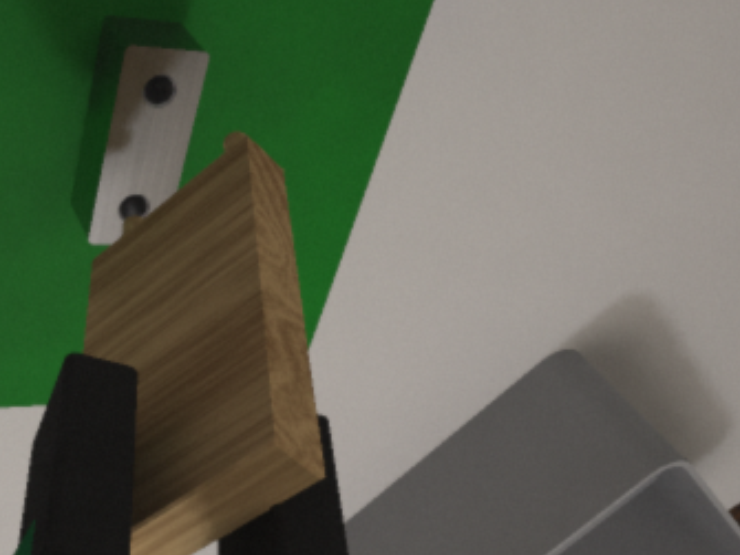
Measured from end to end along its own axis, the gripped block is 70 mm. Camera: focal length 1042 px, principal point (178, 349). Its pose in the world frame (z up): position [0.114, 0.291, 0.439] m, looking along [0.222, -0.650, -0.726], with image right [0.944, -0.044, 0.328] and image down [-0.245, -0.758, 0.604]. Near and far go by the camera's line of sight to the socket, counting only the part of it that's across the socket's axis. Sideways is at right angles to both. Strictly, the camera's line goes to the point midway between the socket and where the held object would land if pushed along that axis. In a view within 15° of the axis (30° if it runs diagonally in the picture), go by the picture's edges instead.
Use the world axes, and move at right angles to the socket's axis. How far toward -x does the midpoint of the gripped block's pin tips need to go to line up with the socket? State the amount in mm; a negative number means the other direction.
+1.3

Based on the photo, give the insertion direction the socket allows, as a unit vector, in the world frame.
[0.00, 0.00, -1.00]

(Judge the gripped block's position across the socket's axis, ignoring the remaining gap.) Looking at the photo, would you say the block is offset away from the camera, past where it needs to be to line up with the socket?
No

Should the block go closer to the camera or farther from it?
Farther

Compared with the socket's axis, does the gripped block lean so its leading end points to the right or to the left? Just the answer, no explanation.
right

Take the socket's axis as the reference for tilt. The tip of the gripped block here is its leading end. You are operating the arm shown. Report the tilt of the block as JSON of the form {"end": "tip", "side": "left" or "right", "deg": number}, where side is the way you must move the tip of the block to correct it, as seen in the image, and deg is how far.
{"end": "tip", "side": "left", "deg": 18}

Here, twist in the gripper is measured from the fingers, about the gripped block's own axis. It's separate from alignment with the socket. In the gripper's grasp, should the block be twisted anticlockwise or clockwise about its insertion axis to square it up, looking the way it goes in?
Anticlockwise

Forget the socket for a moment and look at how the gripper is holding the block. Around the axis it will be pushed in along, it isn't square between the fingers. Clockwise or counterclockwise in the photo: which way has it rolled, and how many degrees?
clockwise, 27 degrees

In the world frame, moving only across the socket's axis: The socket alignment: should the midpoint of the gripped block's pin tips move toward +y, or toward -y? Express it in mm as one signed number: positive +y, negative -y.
-2.7

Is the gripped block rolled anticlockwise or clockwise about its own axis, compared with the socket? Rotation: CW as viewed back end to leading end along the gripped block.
clockwise

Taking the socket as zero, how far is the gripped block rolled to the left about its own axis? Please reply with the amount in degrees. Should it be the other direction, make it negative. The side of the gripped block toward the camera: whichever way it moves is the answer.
-32

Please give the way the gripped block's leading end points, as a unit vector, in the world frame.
[0.33, 0.03, -0.94]

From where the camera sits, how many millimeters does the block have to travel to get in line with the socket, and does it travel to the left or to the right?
2.3 mm, to the left

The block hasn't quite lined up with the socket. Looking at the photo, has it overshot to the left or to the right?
It has overshot to the right.

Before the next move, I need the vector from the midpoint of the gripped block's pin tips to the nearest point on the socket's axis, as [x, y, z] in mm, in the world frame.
[-1.3, -2.7, 0.0]
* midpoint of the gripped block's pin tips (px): (184, 183)
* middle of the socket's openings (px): (146, 152)
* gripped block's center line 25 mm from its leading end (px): (184, 279)
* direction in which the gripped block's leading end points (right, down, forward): [0.00, -0.67, 0.74]
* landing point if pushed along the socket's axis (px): (152, 137)
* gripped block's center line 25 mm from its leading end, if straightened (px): (241, 268)
